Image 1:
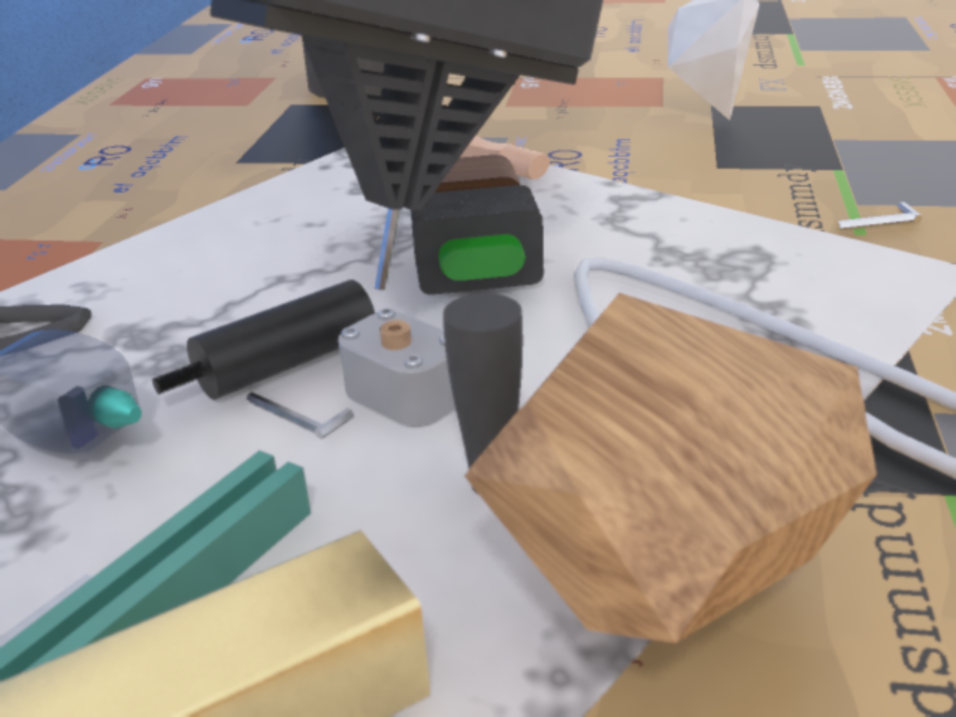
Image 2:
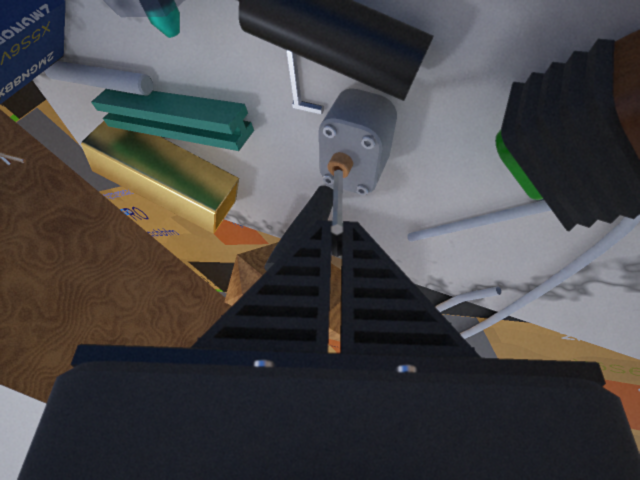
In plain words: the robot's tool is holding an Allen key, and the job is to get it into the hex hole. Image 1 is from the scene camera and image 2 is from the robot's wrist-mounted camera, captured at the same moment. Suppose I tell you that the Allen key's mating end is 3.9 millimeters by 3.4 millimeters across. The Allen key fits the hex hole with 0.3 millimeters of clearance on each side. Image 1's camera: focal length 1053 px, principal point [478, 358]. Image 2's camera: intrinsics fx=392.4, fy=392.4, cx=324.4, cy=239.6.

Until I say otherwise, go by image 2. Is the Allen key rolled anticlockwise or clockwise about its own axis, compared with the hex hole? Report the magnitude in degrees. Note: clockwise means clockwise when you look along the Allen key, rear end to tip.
Hard to tell from this view: somewhere between 27° clockwise and 12° anticlockwise. A closer look or another angle would help.
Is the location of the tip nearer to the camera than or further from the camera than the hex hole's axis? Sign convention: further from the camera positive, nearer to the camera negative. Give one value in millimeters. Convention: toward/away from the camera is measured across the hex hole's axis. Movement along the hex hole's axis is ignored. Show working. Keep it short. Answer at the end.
Image 2: tip at [338, 172], hex hole at [337, 170]
Image 1: tip at [380, 289], hex hole at [394, 326]
Let g be the gap along the axis, d the offset away from image 2's camera, and s the offset to the right in image 2
s ≈ 0.8 mm
In image 2 it looks 0.7 mm out along the axis: 0.77 g + 0.64 d = 0.7
In image 1 it looks 12.3 mm out along the axis: 0.87 g - 0.45 d + 0.2 s = 12.3
Solving: g = 9.0 mm, d = -9.7 mm
So: -9.7
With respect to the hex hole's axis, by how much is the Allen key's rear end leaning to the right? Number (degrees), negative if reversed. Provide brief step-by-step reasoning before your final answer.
Tip at [338, 172]
30 mm back along its center line: [337, 239]
If it were straight, that would be at [306, 233]
The difference has a component of 29.6 px to the right
At about 2.94 px/mm, that's 29.6 / 2.94 = 10.1 mm
Its rear end leans asin(10.1 / 30) = 20° that way, so its tip points to the left
So: 20
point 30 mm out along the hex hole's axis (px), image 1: [385, 239]
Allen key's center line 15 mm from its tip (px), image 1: [388, 242]
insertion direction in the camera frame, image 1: [0.05, 0.85, 0.52]
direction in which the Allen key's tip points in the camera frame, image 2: [0.04, -0.84, 0.54]
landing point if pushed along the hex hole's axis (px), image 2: [346, 157]
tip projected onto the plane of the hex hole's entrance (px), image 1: [382, 313]
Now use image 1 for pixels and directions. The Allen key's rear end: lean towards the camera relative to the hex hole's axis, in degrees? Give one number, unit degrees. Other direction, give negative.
-14
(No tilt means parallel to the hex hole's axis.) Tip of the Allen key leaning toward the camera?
Yes
